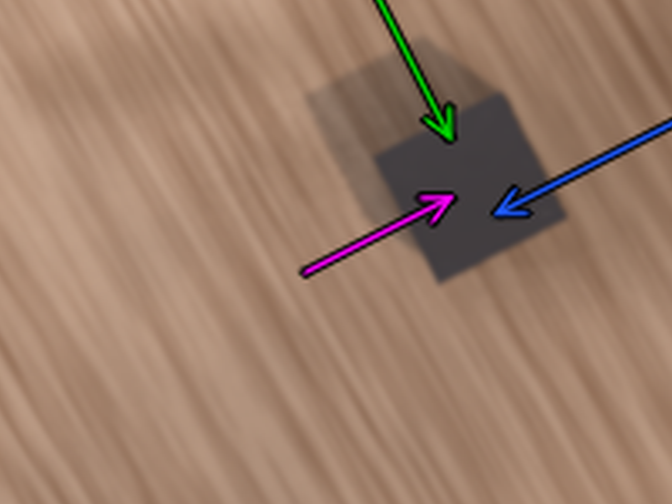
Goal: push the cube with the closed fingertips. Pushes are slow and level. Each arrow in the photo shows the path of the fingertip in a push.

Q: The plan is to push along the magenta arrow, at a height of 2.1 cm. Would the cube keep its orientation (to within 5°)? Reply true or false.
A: true
